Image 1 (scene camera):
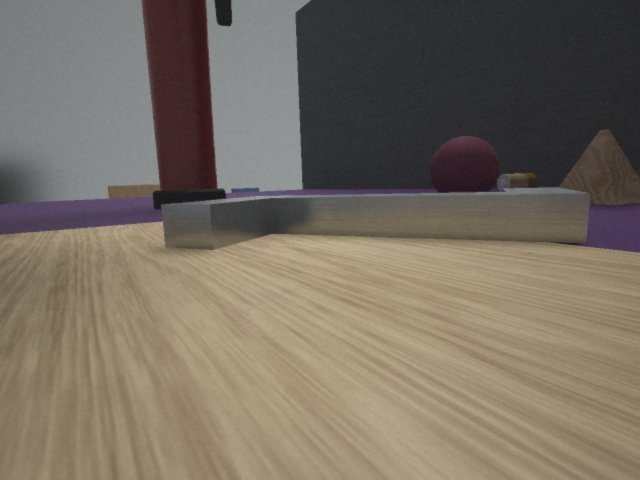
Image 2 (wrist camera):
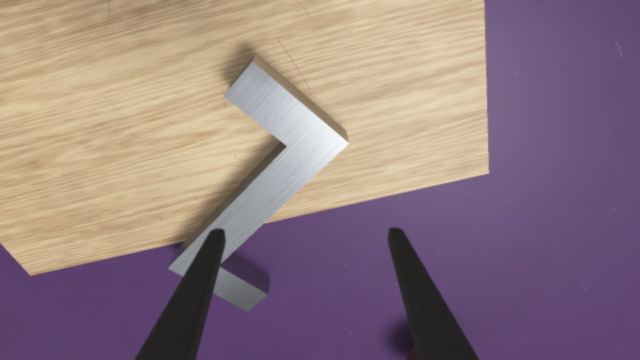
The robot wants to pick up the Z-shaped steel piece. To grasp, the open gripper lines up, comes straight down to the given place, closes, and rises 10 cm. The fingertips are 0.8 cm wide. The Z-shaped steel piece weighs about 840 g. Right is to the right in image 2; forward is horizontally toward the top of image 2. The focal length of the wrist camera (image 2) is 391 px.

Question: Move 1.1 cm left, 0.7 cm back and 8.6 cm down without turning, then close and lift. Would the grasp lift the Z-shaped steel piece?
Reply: No

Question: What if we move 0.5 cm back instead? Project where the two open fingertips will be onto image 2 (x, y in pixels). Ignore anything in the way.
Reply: (226, 245) and (386, 244)

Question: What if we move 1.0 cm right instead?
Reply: (253, 235) and (415, 233)

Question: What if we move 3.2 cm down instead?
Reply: (238, 186) and (374, 185)

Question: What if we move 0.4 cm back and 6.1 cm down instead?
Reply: (247, 160) and (365, 160)
